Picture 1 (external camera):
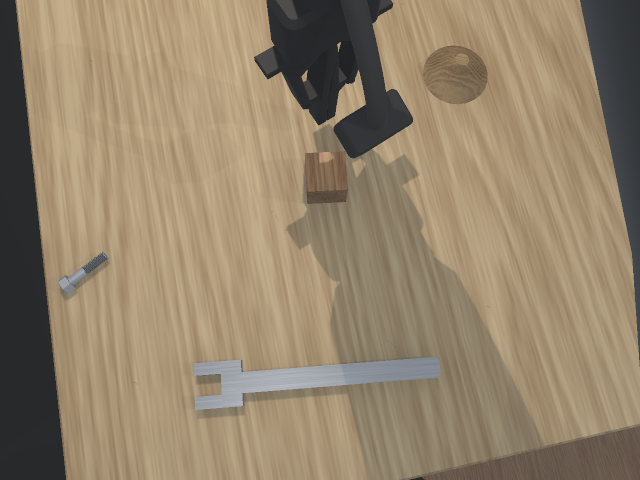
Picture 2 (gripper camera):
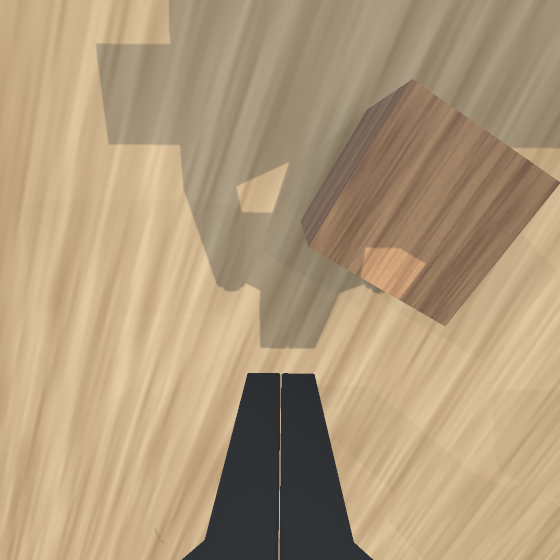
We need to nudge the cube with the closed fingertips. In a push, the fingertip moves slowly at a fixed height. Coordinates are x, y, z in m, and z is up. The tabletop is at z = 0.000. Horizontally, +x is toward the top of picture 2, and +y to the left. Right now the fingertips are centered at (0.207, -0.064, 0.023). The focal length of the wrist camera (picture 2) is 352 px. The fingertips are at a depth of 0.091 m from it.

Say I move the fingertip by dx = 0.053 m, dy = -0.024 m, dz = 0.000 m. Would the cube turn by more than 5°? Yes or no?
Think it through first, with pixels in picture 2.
The push goes from (280, 399) to (391, 189).
In picture 2, it goes mostly up.
The center of mass is at (402, 206). Projected to the push's height, it's at (411, 209).
The push's line passes left of the center of mass.
Pushing up, left of the center of mass, turns it clockwise.
Answer: Yes
